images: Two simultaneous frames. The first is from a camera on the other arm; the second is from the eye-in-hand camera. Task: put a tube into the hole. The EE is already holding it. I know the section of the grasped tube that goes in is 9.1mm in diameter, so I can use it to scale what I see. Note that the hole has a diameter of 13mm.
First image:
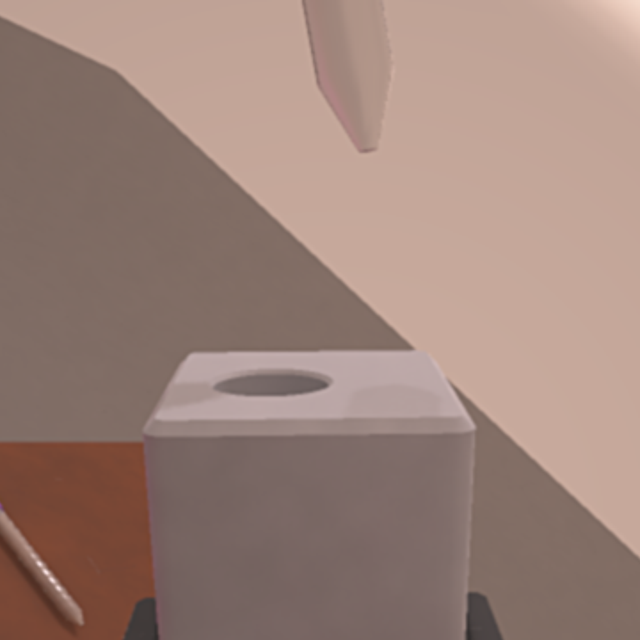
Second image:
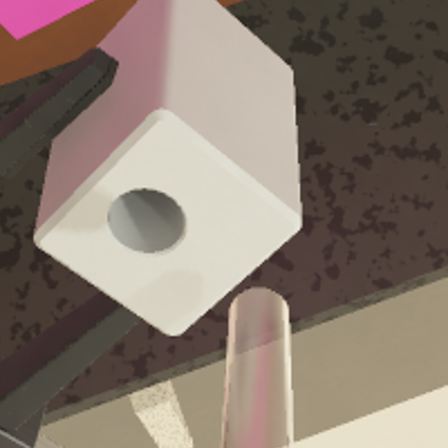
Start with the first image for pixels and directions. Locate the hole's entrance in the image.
(270, 381)
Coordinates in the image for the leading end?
(368, 150)
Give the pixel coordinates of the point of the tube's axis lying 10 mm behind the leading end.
(352, 61)
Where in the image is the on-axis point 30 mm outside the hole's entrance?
(262, 88)
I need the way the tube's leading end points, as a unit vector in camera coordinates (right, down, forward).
[0.19, 0.96, 0.20]
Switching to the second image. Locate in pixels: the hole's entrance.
(146, 223)
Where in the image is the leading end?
(259, 294)
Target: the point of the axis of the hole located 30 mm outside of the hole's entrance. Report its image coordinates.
(135, 335)
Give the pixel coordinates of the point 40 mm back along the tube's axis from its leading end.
(257, 417)
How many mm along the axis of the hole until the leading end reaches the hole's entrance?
24.0 mm
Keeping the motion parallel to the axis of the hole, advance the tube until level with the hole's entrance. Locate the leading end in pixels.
(258, 206)
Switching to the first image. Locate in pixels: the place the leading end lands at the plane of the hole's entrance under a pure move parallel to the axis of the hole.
(366, 353)
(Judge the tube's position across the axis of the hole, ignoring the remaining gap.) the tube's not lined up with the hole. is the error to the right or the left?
to the right
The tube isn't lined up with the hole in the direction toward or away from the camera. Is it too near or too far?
Too far
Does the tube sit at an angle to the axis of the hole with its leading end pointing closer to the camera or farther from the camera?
closer
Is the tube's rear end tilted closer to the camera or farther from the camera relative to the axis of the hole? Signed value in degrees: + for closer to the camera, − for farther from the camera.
-10
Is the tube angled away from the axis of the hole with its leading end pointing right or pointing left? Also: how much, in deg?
right, 10°
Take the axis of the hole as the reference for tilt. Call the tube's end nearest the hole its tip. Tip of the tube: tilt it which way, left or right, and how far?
10° to the left
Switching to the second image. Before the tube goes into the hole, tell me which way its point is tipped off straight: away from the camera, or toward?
Away
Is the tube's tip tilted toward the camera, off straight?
No.
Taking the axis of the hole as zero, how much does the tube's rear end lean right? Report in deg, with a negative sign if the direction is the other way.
-2
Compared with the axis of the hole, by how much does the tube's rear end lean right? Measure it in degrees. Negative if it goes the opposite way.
-2
